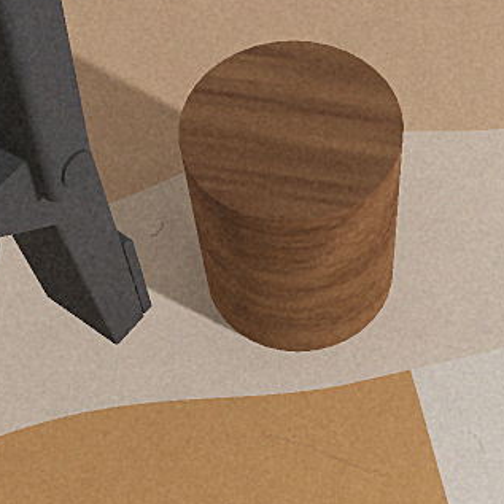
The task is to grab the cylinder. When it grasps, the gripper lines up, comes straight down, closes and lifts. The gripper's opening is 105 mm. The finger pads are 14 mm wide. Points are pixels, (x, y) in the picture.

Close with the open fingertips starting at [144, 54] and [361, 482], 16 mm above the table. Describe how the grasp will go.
It's held firmly, and lifts cleanly.
